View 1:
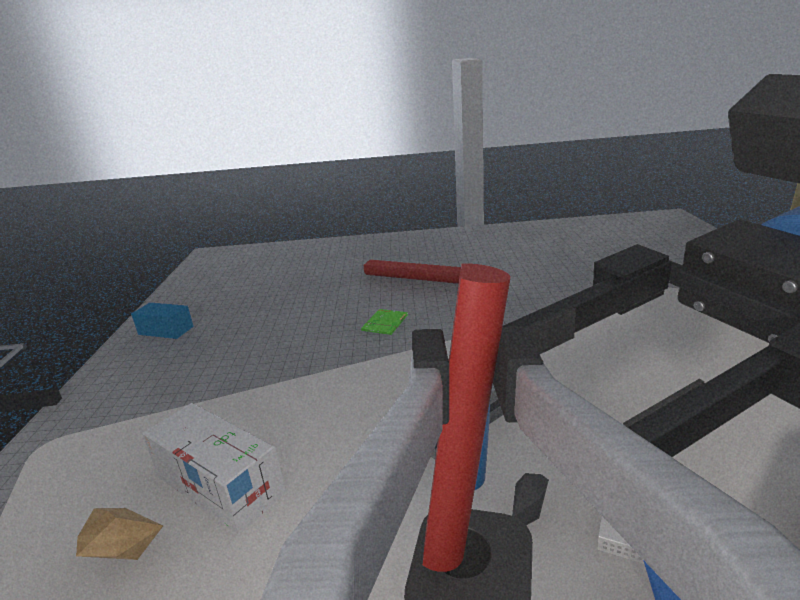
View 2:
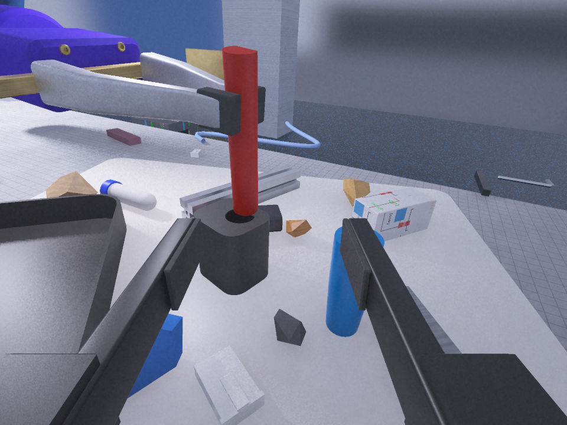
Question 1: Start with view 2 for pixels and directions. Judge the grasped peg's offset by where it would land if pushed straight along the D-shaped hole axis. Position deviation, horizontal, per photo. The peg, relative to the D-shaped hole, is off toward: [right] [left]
Right
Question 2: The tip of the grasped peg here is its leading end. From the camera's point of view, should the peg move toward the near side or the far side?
Toward the near side.
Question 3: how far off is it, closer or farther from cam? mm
farther, 6.2 mm
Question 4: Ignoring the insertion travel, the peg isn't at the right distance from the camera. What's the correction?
Bring it closer to the camera.
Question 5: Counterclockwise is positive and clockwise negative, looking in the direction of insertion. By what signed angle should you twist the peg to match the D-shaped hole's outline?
-8°
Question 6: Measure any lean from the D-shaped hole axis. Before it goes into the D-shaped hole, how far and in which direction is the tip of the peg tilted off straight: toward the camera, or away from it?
11° away from the camera
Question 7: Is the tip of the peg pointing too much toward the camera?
No
